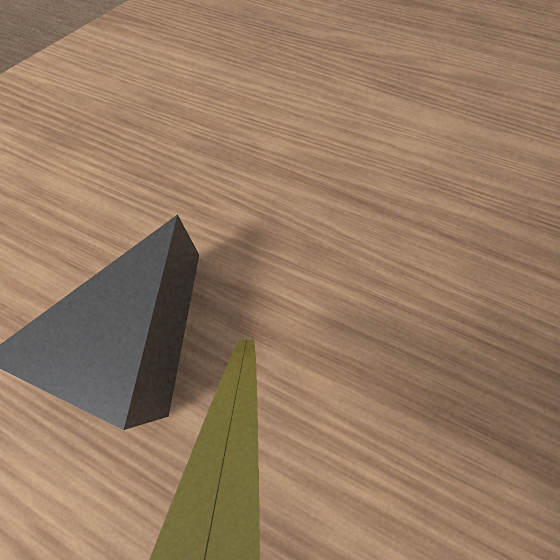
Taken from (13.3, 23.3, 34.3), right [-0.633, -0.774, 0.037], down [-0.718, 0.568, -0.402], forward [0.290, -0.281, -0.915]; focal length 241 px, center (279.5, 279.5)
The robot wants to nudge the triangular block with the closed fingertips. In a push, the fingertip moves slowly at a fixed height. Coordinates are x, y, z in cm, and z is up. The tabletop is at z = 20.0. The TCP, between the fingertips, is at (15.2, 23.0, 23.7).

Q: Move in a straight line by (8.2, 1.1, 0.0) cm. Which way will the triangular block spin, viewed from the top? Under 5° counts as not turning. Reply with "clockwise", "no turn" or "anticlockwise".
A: anticlockwise
